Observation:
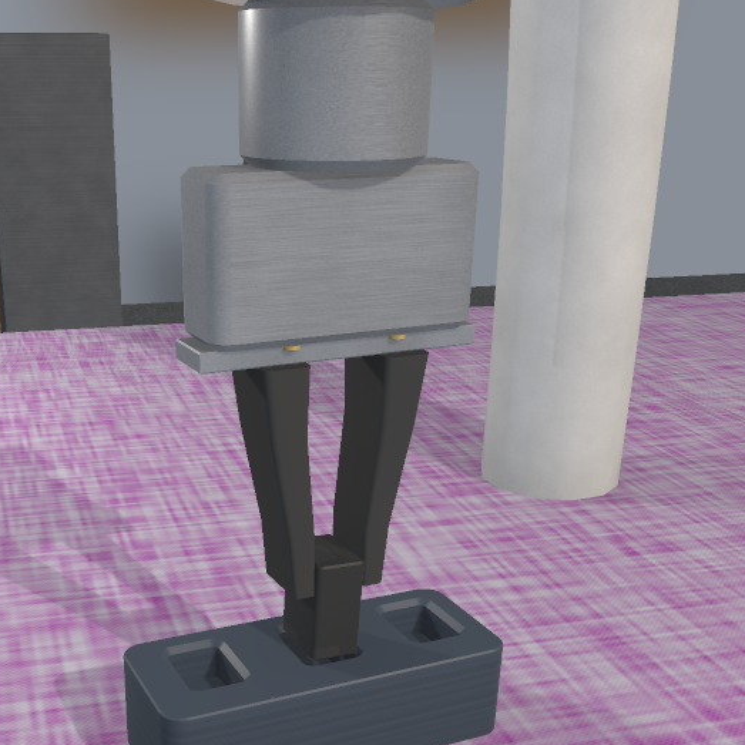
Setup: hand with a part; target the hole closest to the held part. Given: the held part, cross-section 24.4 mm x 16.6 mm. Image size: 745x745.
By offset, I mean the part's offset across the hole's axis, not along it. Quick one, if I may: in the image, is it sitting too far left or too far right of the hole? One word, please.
right
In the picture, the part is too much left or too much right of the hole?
Too much right
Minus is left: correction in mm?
-0.7 mm
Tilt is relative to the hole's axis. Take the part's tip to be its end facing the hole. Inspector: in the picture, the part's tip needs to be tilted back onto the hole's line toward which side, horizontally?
Right
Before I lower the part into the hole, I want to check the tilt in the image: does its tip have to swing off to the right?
Yes
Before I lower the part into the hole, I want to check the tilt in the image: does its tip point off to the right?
No
